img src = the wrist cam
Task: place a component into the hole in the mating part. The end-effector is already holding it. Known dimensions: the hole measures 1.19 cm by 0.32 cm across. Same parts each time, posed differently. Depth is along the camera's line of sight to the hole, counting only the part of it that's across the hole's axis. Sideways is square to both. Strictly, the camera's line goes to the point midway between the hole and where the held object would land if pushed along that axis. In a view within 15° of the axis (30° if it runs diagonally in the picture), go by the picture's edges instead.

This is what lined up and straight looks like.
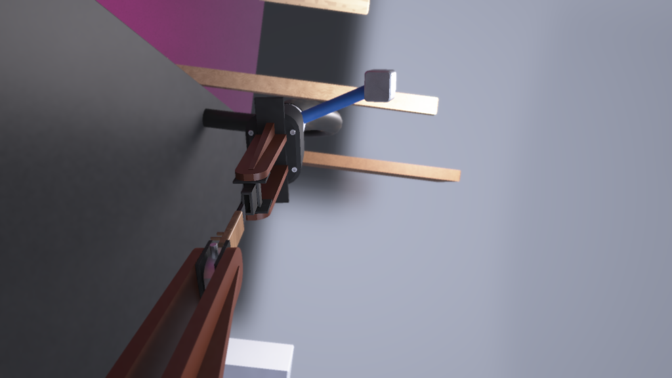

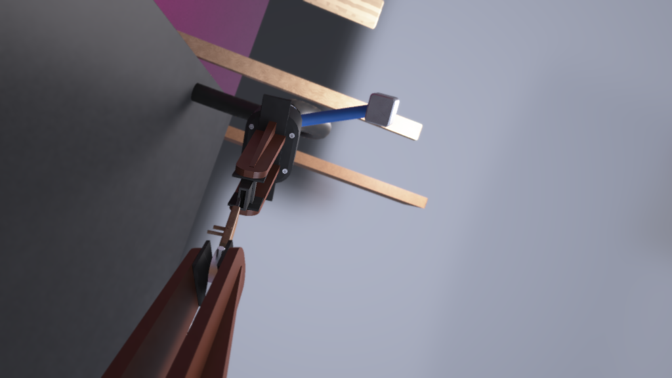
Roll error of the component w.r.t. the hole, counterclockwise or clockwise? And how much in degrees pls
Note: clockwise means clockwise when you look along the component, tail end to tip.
clockwise, 3°
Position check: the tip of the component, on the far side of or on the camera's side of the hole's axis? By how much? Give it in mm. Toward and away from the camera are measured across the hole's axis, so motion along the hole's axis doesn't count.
camera's side, 5 mm
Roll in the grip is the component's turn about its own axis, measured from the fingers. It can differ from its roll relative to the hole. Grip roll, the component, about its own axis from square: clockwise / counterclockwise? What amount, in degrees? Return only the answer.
clockwise, 16°
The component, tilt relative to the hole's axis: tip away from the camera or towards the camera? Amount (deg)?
towards, 3°
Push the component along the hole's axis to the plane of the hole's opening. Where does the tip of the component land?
(244, 192)
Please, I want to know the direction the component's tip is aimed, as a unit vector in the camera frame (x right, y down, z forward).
[-0.07, -0.44, 0.89]

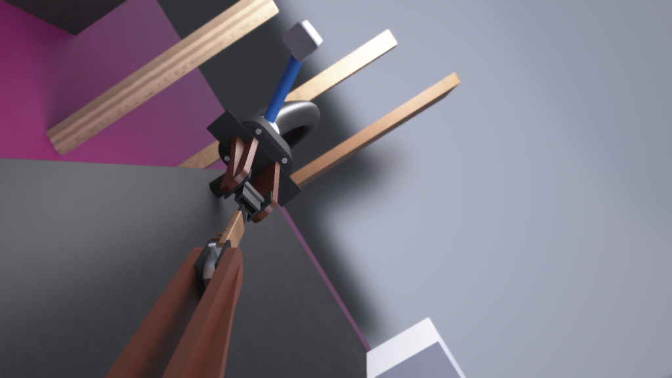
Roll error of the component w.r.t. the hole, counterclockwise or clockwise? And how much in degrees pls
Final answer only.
clockwise, 35°
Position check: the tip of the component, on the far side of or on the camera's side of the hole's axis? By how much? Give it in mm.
far side, 1 mm
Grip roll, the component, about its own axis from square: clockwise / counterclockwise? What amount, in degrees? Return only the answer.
counterclockwise, 3°
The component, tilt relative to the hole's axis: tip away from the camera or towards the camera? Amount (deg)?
towards, 5°
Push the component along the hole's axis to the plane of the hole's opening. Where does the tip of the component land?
(244, 206)
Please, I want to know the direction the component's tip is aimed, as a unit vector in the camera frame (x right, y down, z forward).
[-0.02, -0.37, 0.93]
